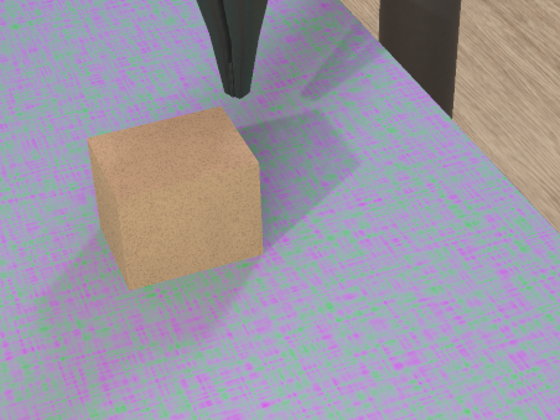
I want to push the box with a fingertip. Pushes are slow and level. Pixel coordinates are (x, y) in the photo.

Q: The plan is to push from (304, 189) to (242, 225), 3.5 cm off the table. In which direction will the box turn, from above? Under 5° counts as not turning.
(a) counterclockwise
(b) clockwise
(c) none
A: b
